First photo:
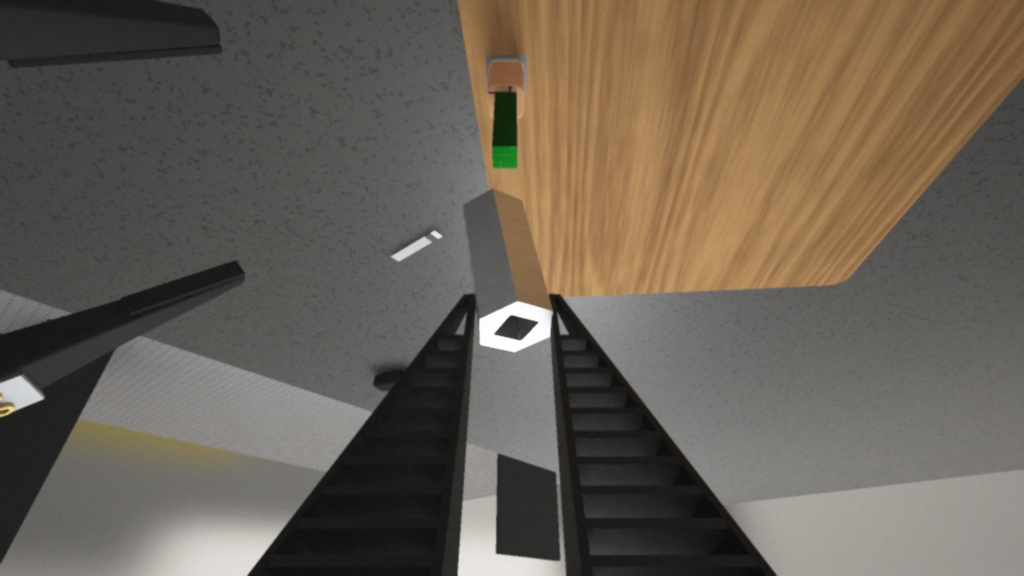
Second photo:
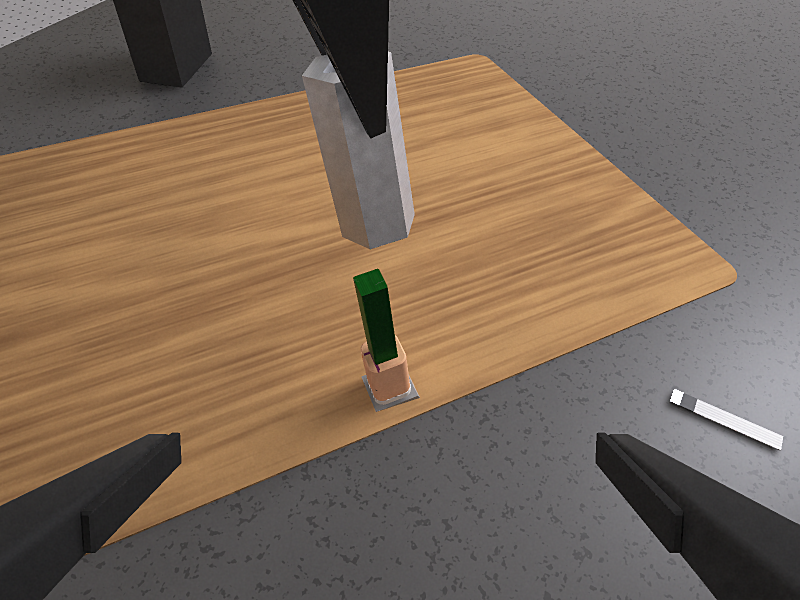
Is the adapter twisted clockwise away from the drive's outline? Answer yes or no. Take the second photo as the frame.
Yes
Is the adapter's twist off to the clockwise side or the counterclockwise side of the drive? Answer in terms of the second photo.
clockwise
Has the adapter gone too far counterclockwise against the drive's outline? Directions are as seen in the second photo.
No
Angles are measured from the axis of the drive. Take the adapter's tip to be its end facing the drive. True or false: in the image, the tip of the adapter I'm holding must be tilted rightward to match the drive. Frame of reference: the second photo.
False
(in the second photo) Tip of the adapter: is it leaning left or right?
Right.
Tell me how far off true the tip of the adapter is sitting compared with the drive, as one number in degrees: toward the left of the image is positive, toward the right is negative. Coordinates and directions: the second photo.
-2°
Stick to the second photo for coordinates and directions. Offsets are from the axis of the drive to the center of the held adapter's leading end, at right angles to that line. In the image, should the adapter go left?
Yes
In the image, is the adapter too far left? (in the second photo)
No
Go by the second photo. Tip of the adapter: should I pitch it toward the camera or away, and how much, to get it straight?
Away, 9°
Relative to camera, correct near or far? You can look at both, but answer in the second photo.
Far
